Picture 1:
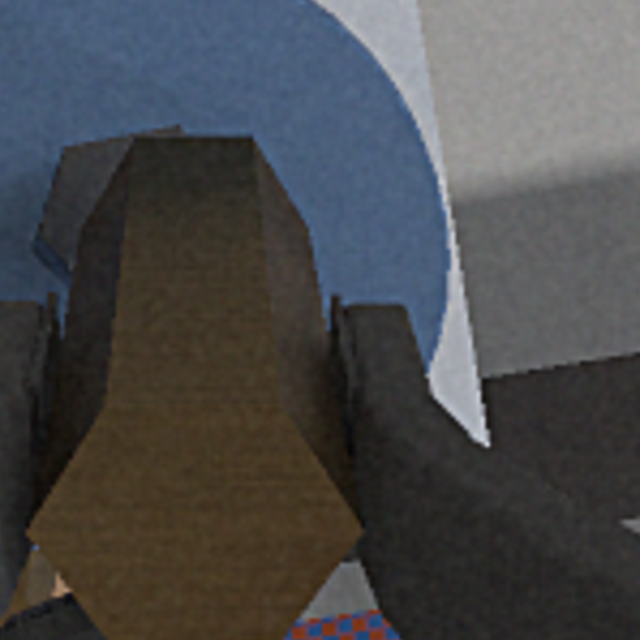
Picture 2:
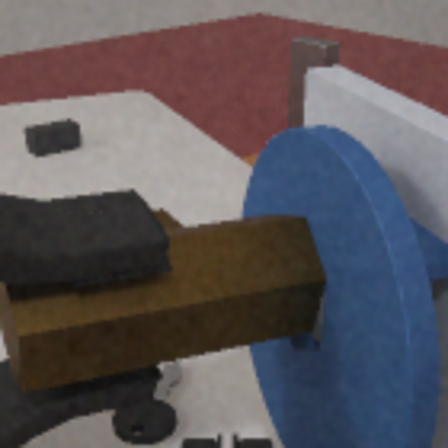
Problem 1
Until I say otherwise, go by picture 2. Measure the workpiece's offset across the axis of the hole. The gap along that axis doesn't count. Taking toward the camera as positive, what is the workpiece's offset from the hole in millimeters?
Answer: 3.5 mm
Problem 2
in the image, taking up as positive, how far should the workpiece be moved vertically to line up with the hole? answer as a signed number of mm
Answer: -5.1 mm
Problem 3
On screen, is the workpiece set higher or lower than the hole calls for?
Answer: higher
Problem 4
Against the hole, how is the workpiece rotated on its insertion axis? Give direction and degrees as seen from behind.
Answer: Clockwise 11°
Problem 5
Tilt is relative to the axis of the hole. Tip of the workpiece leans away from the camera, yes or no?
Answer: Yes
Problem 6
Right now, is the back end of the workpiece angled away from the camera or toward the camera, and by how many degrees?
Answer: Toward the camera, 5 degrees
